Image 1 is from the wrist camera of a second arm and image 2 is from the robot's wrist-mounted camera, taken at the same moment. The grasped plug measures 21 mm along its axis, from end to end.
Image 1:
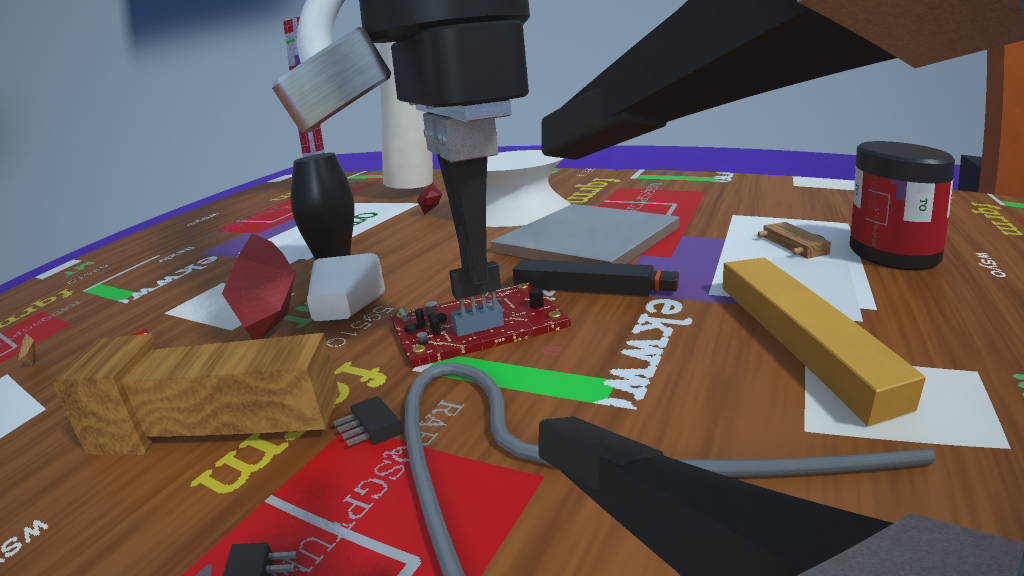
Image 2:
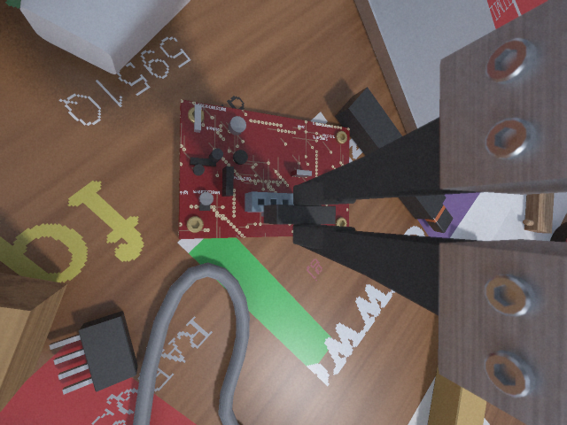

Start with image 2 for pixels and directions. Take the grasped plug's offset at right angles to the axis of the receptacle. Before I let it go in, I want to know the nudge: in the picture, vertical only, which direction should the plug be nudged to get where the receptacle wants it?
Up
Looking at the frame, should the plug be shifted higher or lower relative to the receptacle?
Higher
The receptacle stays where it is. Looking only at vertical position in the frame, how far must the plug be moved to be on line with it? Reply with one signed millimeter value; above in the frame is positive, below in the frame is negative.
+5 mm
